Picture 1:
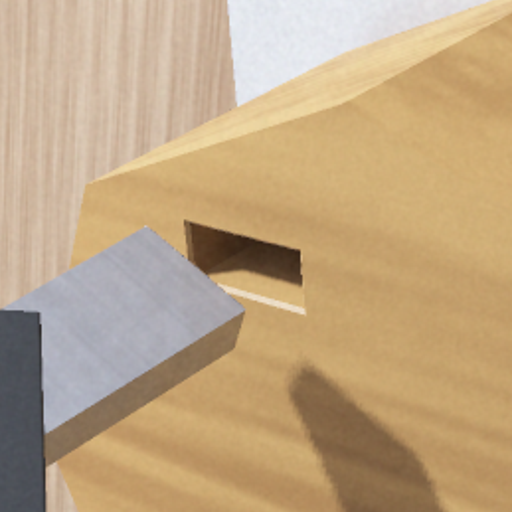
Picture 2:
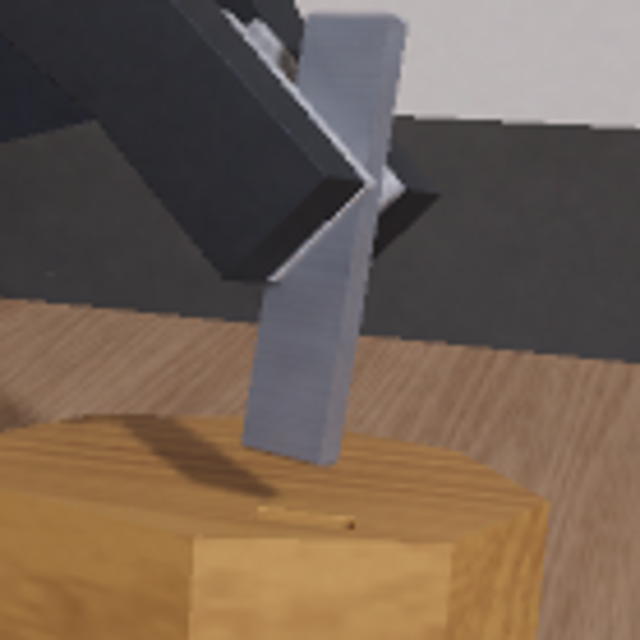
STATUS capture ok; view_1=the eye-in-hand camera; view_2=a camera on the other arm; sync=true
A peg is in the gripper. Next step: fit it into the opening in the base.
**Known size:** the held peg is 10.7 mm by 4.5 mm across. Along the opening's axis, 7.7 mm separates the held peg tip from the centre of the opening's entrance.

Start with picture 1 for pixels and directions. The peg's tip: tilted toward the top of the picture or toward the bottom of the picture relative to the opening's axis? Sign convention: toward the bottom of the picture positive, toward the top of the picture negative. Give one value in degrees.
-1

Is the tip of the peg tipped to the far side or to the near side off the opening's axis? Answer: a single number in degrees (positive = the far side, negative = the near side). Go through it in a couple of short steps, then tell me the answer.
If it were straight, the peg would be seen about 50° from end-on
It's seen about 56° from end-on
Its back end leans 56 - 50 = 6° to the far side, so its tip points to the near side
Answer: -6

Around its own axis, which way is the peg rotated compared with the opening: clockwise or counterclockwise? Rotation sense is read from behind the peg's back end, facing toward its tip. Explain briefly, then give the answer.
Across its tip, its midline runs from (152, 247) to (240, 321)
Matched to the opening, that would run from (152, 268) to (240, 299)
So it's rolled about 25° clockwise
Answer: clockwise

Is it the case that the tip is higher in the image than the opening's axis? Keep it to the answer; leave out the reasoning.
yes

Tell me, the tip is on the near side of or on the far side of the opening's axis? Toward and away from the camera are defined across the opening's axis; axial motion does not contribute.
near side

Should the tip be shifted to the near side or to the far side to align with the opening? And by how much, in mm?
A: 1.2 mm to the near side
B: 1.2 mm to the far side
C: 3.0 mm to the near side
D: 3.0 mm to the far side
D
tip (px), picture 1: (195, 283)
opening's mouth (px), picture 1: (243, 266)
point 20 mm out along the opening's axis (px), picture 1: (66, 369)
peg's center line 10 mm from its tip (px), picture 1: (98, 341)
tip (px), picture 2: (288, 458)
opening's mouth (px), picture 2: (303, 517)
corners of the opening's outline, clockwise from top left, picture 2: (258, 507), (352, 518), (349, 528), (253, 516)
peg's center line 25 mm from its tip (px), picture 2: (320, 254)
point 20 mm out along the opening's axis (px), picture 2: (315, 357)
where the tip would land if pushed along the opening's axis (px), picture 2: (283, 519)
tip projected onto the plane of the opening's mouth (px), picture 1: (261, 245)

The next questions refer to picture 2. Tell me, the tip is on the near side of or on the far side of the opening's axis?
near side
